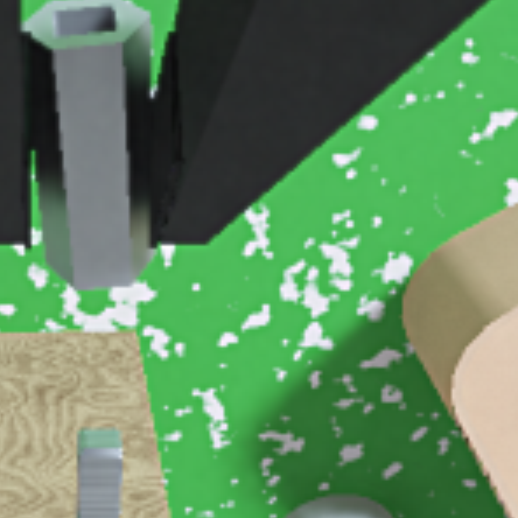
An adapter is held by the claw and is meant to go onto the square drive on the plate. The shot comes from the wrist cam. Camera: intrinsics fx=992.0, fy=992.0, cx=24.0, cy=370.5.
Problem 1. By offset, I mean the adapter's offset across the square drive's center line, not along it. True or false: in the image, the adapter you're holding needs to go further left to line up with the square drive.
False
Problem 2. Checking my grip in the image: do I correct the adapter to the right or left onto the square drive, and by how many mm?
Right, 1.0 mm
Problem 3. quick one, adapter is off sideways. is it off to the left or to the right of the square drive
to the left
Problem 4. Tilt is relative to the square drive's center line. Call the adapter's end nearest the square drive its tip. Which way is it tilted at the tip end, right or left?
right
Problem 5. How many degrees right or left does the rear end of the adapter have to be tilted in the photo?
5° right.
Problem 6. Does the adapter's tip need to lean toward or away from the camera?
It needs to lean toward the camera.
